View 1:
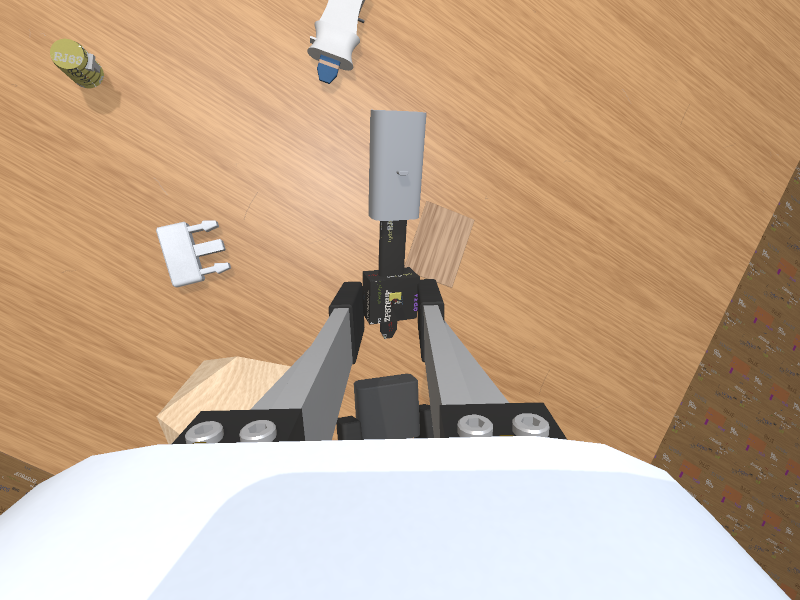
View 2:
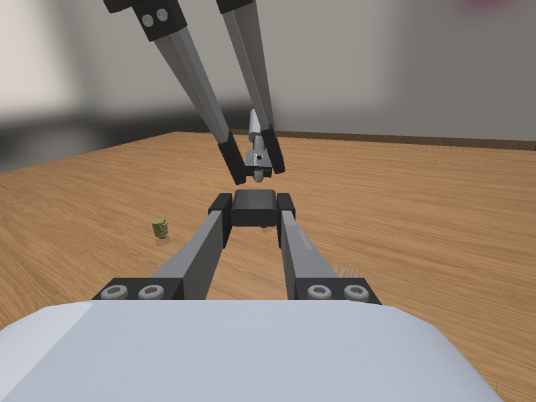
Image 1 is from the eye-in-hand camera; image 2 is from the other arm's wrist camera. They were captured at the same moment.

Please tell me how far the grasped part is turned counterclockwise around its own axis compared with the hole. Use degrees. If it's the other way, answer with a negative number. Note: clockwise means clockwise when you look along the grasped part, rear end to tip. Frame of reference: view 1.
4.1
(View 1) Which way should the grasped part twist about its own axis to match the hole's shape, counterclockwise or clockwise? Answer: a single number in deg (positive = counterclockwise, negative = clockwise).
-4.1
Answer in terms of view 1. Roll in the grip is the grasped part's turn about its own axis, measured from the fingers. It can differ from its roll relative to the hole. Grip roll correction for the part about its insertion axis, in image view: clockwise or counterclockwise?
clockwise
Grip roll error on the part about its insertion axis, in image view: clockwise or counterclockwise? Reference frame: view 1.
counterclockwise
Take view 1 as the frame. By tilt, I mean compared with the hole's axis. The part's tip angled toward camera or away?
away
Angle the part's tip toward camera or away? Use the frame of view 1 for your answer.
toward
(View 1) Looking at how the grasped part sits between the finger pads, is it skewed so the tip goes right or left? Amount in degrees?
Left, 5.0 degrees
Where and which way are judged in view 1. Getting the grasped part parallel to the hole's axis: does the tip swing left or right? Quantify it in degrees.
Right, 4.8 degrees
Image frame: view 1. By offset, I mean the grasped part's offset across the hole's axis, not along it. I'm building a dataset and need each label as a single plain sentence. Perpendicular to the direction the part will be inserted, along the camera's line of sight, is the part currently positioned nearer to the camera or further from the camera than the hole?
It is positioned nearer to the camera.
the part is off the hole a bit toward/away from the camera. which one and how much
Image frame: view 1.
toward, 2.8 mm
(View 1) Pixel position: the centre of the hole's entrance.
(391, 379)
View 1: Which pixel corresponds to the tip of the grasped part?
(388, 338)
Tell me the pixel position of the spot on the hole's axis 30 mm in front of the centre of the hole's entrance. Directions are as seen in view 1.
(387, 309)
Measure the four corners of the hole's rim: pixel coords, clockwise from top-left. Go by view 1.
(381, 379), (399, 377), (400, 378), (383, 381)
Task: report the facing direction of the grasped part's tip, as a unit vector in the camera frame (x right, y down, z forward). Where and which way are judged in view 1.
[-0.05, 0.90, 0.43]
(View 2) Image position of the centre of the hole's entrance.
(259, 198)
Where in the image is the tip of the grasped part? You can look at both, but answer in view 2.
(258, 182)
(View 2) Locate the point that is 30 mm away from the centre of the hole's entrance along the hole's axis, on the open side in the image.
(260, 178)
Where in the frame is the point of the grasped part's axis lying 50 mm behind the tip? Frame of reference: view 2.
(259, 138)
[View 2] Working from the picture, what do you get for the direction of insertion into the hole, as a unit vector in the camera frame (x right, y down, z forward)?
[0.00, 0.50, -0.87]
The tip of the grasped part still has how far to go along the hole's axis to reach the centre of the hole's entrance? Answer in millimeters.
18.7 mm
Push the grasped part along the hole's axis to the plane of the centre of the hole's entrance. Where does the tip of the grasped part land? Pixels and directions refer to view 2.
(257, 194)
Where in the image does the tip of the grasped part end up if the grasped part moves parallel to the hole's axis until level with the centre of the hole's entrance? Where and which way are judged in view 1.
(390, 381)
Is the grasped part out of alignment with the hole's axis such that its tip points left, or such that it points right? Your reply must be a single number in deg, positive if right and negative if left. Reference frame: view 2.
0.8
